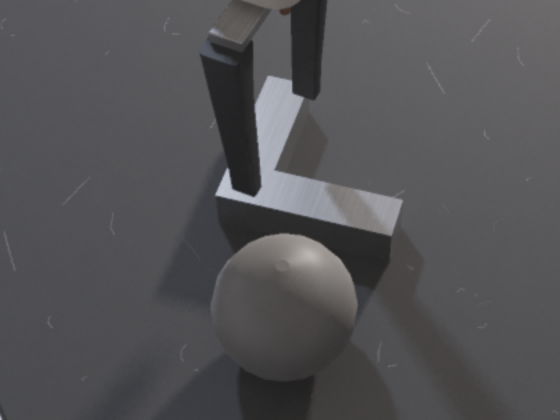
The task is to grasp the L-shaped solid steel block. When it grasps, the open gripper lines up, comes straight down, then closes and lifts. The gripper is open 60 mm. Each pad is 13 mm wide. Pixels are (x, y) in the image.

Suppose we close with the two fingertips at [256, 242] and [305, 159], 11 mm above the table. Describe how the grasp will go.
It's held firmly, and lifts cleanly.
